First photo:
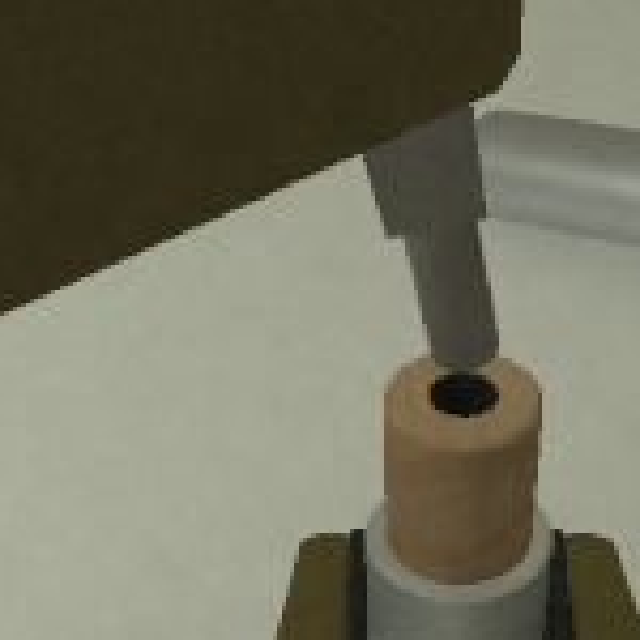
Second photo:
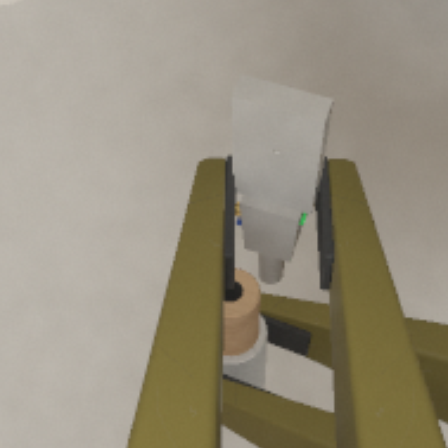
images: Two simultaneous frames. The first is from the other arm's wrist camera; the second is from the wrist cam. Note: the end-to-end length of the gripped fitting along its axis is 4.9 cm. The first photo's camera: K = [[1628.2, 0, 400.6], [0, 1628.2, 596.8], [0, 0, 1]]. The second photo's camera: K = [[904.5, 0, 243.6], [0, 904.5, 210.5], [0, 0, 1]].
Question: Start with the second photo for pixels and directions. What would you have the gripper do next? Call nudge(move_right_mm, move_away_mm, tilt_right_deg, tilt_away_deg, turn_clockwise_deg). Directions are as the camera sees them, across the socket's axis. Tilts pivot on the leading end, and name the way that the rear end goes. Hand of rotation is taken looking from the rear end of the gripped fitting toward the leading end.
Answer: nudge(-6.9, 3.1, 0, 11, 0)
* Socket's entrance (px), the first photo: [463, 394]
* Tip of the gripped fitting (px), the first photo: [465, 349]
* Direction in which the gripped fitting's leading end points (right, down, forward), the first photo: [0.19, 0.62, 0.76]
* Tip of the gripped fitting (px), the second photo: [270, 273]
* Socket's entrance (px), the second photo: [229, 291]
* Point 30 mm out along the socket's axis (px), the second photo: [228, 176]
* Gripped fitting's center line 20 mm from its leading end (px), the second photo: [274, 215]
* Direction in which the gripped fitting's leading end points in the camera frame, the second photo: [0.00, 0.48, 0.88]
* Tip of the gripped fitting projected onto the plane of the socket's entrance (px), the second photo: [269, 306]
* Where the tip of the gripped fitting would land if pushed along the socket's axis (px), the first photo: [461, 468]

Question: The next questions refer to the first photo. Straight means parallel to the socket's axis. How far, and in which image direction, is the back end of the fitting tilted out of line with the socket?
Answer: 10.3° to the left

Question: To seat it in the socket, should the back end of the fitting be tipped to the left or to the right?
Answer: right
